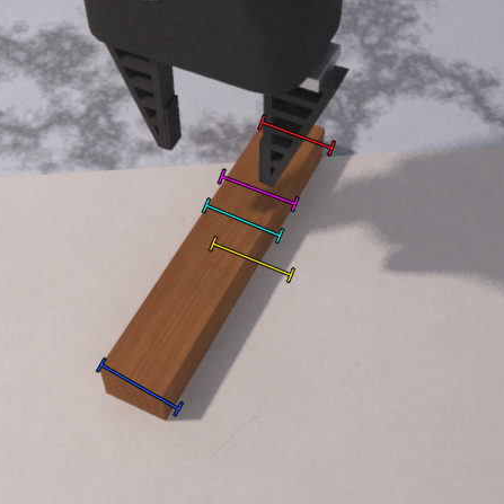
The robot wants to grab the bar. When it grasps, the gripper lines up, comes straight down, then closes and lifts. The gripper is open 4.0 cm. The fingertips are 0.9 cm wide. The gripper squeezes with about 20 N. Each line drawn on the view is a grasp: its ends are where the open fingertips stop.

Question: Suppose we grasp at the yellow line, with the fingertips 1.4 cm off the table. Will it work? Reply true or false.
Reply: false
